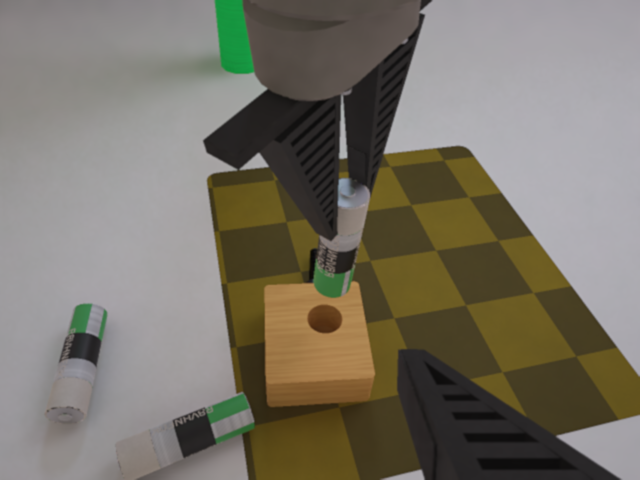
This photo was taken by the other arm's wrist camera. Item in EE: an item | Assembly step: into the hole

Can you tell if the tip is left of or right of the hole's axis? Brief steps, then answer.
Tip at (332, 282), hole at (324, 318)
Gap along the axis ≈ 37.3 mm
Pushed straight in, it lands at (328, 321)
Its miss has a component of 3.8 px right
Scale that way ≈ 1.62 px/mm
Offset = 3.8 / 1.62 = 2.3 mm
=> Right
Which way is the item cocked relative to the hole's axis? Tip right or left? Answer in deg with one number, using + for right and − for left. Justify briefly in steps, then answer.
Tip at (332, 282)
50 mm back along its center line: (342, 222)
If it were straight, that would be at (338, 218)
The difference has a component of 4.4 px right
At about 2.04 px/mm, that's 4.4 / 2.04 = 2.2 mm
Its back end leans asin(2.2 / 50) = 3° that way, so its tip points left
=> -3
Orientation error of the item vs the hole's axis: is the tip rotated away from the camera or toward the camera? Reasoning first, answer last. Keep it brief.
Tip at (332, 282)
50 mm back along its center line: (342, 222)
If it were straight, that would be at (338, 218)
The difference has a component of 3.8 px toward the camera
At about 1.4 px/mm, that's 3.8 / 1.4 = 2.7 mm
Its back end leans asin(2.7 / 50) = 3° that way, so its tip points away from the camera
=> Away
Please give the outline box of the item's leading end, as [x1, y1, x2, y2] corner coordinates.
[313, 268, 350, 298]
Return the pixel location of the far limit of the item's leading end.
(333, 268)
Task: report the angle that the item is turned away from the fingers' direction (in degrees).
9°
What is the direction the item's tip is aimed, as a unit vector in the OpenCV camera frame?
[-0.09, 0.66, 0.75]
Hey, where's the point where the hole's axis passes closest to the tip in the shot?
(328, 279)
